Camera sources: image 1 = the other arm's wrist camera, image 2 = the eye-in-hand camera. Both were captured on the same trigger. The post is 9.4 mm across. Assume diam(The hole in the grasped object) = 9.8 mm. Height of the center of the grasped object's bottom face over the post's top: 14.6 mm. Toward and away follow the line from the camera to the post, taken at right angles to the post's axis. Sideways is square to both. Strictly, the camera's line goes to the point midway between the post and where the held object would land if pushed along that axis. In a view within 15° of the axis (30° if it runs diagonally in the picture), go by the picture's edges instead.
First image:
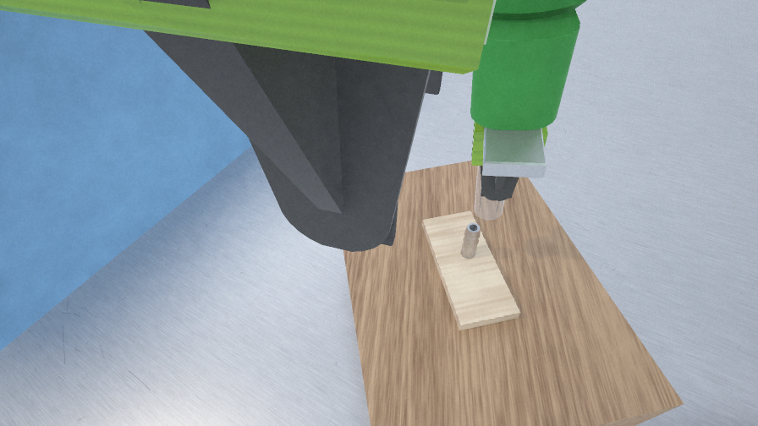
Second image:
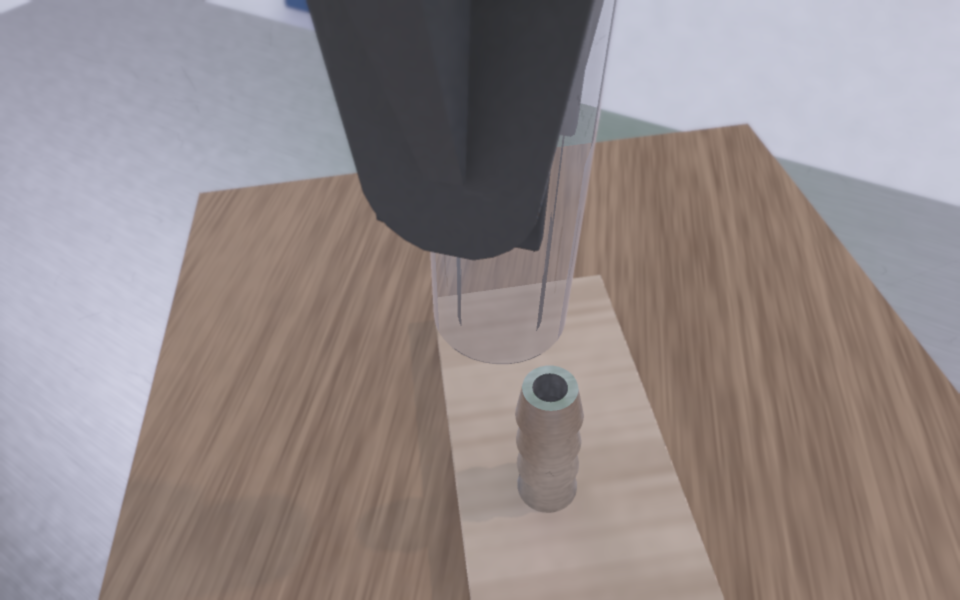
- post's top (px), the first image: (473, 227)
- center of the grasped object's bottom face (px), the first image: (488, 210)
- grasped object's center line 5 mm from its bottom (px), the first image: (489, 204)
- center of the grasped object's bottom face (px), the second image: (499, 312)
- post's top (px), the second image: (550, 387)
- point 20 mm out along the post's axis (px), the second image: (553, 277)
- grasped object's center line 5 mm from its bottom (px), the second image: (501, 283)
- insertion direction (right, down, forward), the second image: [0.06, 0.69, 0.72]
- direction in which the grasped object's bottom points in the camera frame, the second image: [-0.01, 0.67, 0.74]
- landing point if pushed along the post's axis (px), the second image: (503, 388)
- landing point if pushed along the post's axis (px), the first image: (484, 226)

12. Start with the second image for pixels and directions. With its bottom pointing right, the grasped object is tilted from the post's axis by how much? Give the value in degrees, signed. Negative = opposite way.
-4.0

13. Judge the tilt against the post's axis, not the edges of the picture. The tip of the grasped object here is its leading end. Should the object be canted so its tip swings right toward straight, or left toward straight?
Right

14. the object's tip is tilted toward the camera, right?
no

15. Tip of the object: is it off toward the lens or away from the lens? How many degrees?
Away from the lens, 1.9°

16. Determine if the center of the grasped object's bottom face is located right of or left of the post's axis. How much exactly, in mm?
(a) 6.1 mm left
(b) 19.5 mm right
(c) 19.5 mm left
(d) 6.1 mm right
a

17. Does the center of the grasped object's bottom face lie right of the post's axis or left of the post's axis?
left
